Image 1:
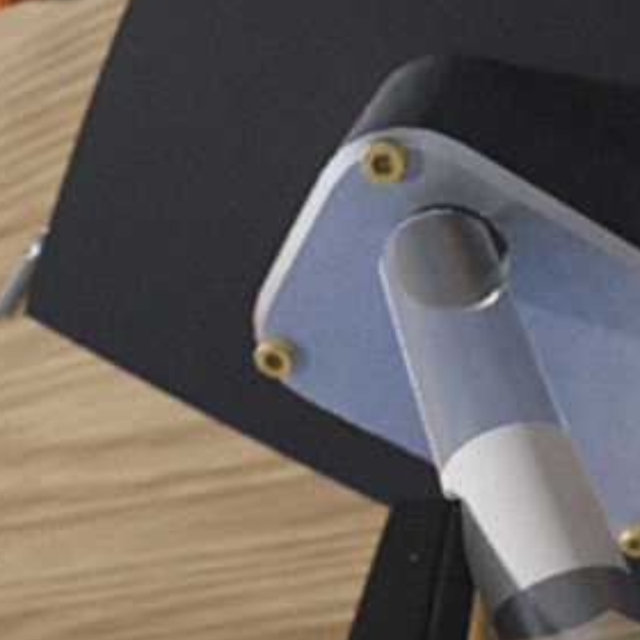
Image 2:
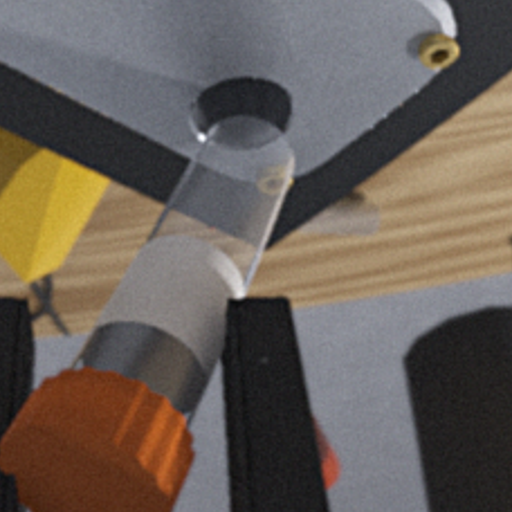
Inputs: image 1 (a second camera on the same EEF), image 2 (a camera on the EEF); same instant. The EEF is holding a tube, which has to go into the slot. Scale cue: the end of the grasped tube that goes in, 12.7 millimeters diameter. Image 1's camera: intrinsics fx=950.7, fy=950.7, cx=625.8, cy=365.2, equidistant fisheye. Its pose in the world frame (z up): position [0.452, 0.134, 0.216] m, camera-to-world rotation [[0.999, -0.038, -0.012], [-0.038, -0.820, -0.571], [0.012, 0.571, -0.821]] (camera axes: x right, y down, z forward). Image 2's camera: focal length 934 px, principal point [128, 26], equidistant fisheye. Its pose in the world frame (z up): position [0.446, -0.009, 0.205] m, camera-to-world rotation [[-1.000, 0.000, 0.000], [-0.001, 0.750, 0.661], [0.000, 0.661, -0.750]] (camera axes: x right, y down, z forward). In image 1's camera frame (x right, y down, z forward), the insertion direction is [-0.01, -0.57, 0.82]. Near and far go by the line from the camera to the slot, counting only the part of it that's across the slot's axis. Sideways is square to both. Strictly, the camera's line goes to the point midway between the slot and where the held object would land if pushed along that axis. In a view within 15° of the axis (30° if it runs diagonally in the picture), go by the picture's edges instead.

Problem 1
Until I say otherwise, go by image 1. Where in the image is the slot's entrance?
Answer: [450, 259]
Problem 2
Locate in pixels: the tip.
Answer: [433, 249]
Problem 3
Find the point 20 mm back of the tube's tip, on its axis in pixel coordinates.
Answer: [480, 385]
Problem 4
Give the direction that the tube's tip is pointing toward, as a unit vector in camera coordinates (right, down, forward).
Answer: [-0.36, -0.74, 0.56]
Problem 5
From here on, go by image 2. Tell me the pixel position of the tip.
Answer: [249, 154]
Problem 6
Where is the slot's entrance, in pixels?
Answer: [242, 115]
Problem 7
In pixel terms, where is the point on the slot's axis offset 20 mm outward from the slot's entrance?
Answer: [255, 234]
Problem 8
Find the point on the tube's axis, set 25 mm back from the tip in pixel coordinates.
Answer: [198, 259]
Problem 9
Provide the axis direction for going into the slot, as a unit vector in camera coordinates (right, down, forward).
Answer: [0.00, -0.66, 0.75]
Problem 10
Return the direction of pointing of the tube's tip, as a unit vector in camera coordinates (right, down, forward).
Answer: [0.34, -0.36, 0.87]
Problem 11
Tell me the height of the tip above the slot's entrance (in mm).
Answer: 4
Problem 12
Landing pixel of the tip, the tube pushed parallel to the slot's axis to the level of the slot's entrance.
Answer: [246, 132]
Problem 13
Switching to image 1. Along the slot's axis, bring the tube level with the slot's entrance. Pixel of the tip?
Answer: [438, 233]
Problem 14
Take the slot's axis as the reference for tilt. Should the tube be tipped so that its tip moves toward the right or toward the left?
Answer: Its tip should move toward the right.
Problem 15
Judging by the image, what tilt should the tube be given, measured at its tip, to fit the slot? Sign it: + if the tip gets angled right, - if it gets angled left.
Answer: 26°
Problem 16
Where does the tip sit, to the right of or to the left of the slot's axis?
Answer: left
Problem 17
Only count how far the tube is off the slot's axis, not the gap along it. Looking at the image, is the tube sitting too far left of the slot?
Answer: Yes
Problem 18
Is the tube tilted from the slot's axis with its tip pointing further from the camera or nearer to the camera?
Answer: nearer
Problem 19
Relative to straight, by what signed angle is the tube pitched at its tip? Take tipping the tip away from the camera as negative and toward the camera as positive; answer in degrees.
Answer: +9°
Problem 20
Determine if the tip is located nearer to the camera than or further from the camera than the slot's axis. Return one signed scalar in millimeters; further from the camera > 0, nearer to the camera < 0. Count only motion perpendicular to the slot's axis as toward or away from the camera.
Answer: -3
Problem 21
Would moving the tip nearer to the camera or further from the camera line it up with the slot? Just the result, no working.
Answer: further
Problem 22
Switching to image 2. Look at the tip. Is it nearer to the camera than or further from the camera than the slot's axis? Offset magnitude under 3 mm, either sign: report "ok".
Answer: further
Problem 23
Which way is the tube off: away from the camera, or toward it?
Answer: away
